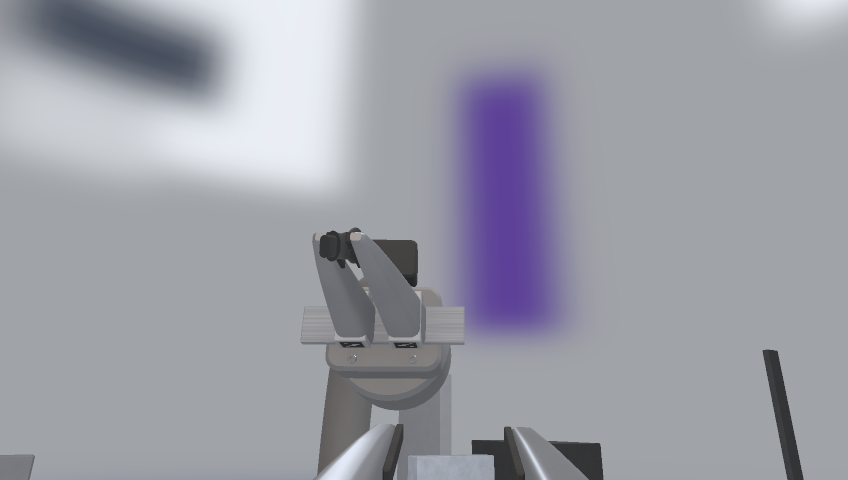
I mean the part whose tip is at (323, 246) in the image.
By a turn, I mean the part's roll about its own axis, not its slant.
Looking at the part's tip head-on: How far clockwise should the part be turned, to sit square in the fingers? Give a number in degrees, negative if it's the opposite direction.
-4.0
